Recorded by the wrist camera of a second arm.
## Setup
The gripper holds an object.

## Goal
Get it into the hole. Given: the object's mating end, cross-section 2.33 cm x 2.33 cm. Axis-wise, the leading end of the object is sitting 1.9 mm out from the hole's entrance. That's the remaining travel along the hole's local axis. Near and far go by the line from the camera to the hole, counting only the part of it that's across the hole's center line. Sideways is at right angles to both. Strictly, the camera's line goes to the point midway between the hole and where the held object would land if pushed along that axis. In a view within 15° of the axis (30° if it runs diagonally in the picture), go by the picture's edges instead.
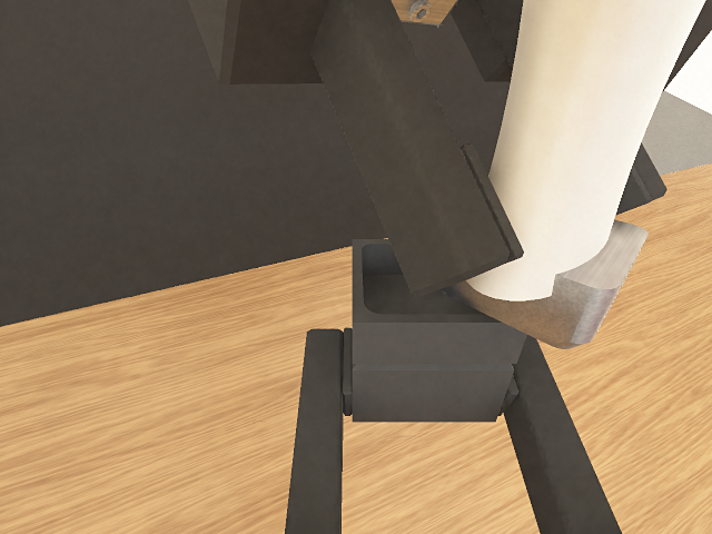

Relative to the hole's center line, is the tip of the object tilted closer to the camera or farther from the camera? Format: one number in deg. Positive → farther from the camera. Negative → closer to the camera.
0
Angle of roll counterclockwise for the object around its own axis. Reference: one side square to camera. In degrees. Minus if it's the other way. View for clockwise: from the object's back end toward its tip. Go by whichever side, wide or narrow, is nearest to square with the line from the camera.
-13
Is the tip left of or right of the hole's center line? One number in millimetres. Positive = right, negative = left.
16.4
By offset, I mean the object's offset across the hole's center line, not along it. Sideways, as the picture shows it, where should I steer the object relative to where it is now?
Further left
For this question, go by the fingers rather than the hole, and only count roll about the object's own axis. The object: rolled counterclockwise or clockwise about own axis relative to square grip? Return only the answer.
counterclockwise
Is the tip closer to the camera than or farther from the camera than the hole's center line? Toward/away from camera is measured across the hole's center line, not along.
closer
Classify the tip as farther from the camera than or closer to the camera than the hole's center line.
closer
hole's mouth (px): (425, 273)
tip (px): (522, 289)
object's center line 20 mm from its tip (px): (560, 170)
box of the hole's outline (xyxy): [360, 243, 513, 314]
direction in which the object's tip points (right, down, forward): [0.00, 0.85, 0.52]
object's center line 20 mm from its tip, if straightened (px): (560, 170)
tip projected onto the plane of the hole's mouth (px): (519, 298)
